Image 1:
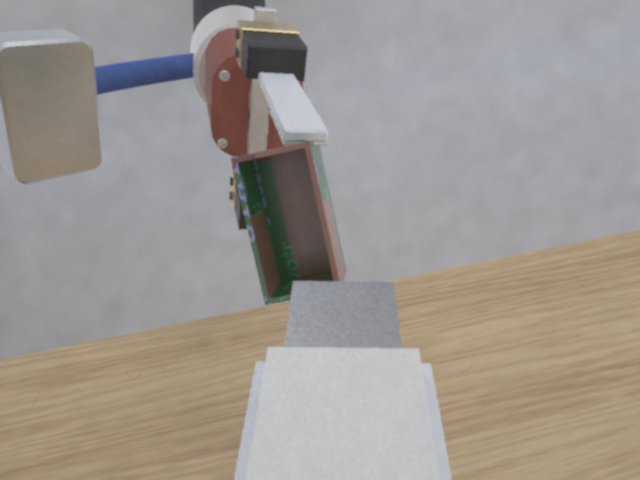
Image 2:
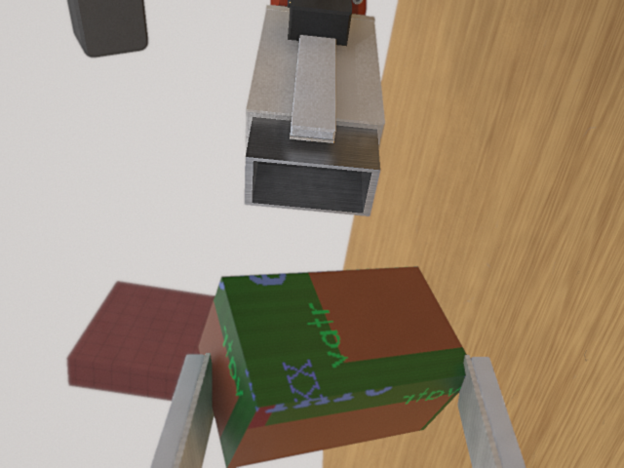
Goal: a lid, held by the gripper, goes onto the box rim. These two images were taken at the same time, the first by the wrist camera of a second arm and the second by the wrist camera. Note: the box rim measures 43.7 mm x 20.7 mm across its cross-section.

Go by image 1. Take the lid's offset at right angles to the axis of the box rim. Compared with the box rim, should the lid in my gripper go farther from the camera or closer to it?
It should go closer to the camera.
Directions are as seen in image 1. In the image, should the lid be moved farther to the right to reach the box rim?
Yes
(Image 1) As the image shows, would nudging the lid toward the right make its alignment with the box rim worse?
No
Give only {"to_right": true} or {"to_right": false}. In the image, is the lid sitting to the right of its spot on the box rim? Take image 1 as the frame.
{"to_right": false}
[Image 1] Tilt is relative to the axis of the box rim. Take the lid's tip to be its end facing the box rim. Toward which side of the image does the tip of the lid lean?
Left
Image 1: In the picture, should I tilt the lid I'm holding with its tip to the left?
No
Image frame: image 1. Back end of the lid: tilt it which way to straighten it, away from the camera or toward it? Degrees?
Toward the camera, 20°
